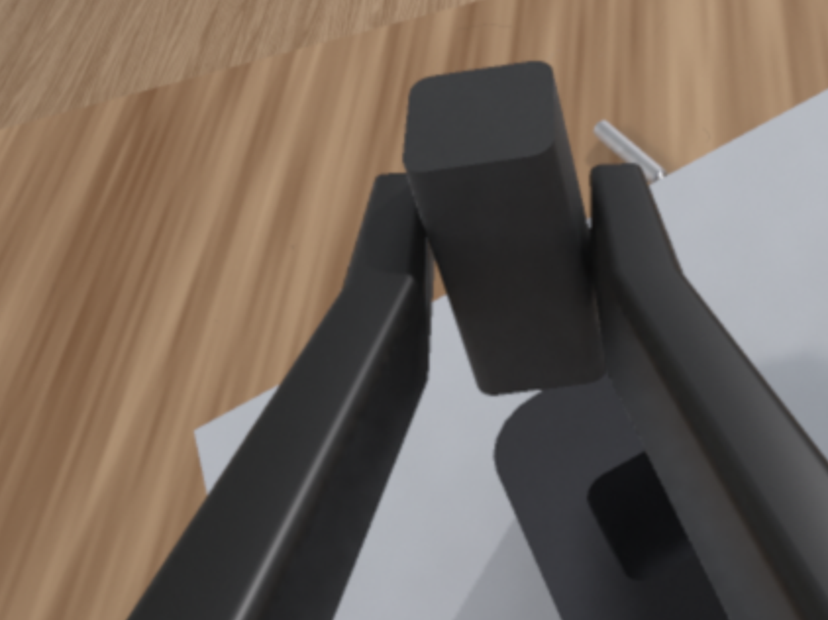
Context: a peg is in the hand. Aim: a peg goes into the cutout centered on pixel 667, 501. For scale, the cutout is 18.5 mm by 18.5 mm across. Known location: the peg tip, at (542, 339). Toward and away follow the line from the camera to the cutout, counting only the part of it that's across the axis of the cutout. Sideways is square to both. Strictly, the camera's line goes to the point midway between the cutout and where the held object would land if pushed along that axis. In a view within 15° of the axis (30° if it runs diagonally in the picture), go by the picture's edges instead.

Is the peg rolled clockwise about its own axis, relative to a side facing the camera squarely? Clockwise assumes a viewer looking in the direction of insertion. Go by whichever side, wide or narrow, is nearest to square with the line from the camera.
yes
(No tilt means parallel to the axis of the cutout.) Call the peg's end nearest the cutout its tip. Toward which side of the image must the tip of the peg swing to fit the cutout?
Right
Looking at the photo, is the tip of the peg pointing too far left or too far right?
It's pointing too far left.
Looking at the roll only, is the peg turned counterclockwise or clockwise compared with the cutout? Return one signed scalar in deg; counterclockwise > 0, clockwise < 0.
-20
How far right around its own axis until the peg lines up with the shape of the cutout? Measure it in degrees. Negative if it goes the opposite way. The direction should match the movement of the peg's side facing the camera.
20
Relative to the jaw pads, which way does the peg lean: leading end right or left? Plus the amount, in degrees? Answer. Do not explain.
right, 10°
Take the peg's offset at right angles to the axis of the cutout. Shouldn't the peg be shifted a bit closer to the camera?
Yes
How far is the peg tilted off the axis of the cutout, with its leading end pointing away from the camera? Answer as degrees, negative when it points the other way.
4
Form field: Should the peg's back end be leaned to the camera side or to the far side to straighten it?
The back end should be leaned 4° to the far side.
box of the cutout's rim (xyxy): [579, 419, 761, 590]
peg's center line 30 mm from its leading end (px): (492, 162)
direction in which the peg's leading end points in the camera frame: [0.16, 0.74, 0.65]
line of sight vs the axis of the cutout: 39°
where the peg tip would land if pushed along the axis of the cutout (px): (598, 444)
